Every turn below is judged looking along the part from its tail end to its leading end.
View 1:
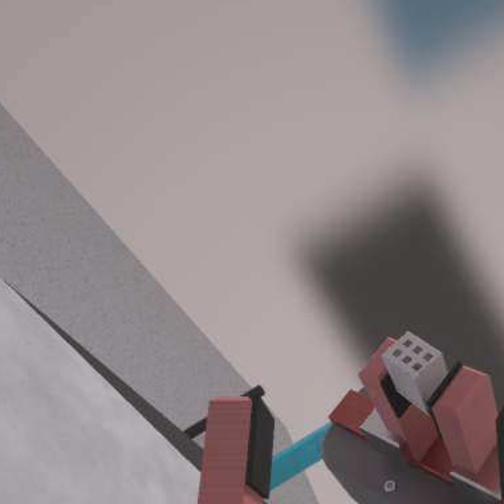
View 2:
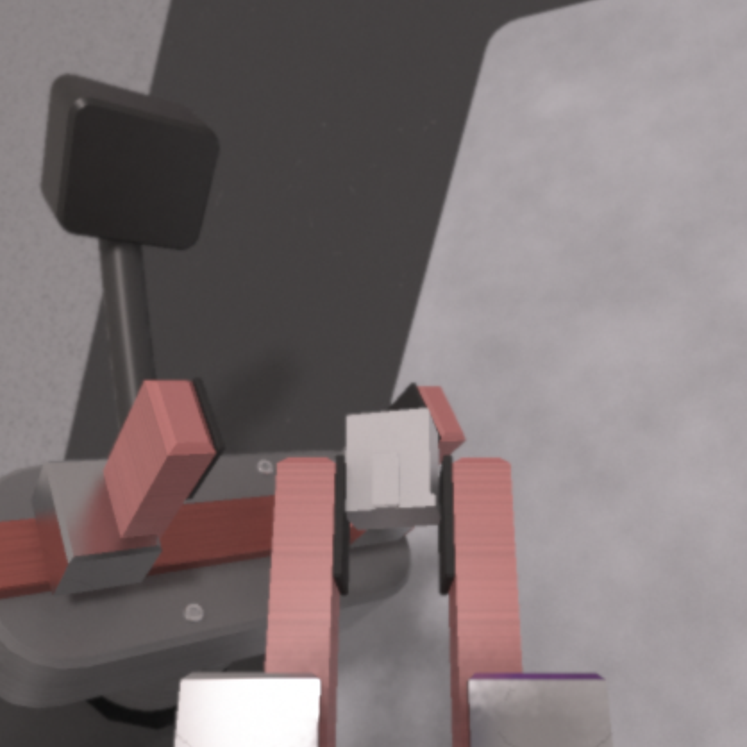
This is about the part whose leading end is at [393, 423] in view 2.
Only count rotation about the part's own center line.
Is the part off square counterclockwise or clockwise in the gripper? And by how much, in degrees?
Counterclockwise, 12 degrees
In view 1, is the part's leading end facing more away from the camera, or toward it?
Toward
